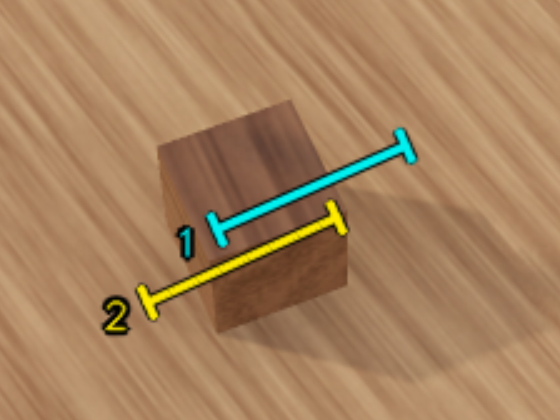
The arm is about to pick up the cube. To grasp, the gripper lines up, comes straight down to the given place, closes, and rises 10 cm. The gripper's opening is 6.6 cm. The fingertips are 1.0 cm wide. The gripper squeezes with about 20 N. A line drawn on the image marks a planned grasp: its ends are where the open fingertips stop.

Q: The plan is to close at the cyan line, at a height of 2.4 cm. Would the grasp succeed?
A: No.
